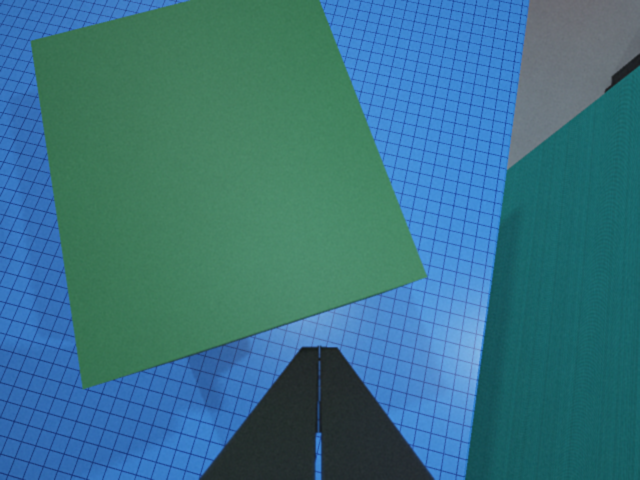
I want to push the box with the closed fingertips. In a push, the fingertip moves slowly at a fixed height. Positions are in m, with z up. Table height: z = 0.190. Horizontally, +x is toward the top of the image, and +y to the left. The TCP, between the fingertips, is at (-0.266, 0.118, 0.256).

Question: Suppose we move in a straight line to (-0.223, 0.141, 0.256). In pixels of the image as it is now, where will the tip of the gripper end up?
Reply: (270, 264)

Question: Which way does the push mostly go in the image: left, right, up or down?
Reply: up

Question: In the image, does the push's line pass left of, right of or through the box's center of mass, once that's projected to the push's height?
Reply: Through it

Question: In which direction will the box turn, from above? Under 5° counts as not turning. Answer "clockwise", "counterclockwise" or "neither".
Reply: neither
